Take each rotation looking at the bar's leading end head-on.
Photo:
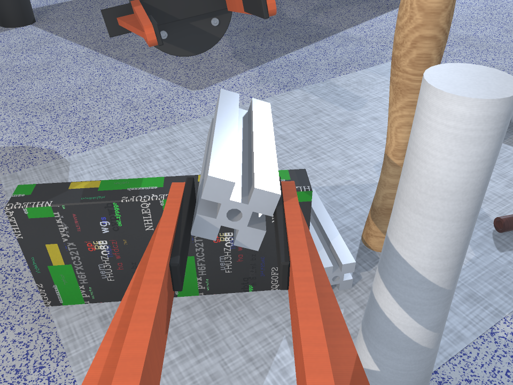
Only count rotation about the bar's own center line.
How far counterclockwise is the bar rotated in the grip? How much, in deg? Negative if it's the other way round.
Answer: 18
